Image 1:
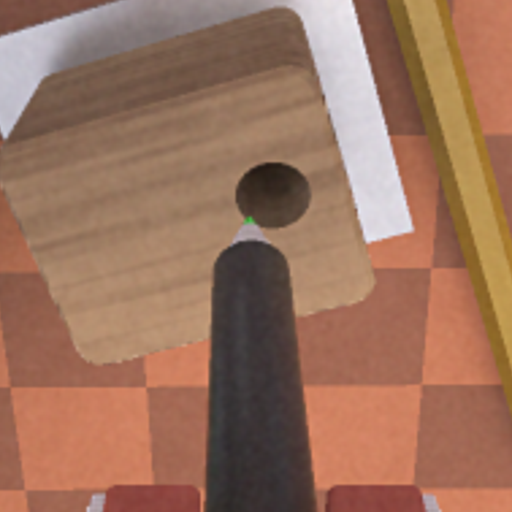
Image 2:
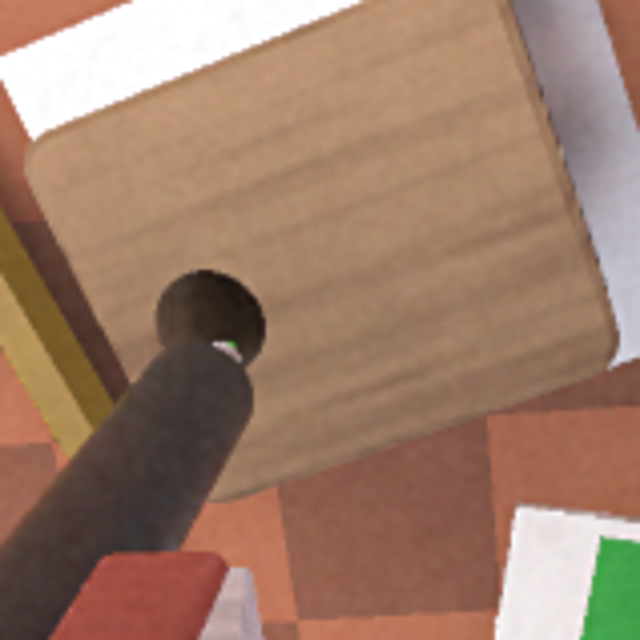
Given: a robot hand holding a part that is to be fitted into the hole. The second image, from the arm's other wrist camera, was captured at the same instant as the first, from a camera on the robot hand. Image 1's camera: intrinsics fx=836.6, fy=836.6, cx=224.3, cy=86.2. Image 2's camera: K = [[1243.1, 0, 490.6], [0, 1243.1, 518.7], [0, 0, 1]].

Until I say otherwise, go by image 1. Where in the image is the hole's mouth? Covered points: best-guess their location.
[273, 195]

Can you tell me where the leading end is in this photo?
[249, 220]

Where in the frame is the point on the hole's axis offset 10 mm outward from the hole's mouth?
[275, 227]

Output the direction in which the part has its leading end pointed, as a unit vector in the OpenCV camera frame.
[0.01, -0.35, 0.94]

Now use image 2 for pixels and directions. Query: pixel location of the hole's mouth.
[210, 325]

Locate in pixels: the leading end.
[231, 346]

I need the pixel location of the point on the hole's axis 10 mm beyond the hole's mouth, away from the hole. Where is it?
[190, 350]

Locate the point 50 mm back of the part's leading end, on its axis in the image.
[88, 559]

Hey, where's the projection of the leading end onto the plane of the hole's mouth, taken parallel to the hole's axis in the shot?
[246, 325]

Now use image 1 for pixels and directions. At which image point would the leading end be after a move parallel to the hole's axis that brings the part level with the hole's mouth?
[248, 194]

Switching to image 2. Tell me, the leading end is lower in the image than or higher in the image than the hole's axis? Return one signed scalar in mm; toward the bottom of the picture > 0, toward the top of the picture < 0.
0

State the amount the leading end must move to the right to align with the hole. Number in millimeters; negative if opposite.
-4

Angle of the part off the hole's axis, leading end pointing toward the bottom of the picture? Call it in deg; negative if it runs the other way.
-1

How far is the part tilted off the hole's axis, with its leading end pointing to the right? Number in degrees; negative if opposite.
0
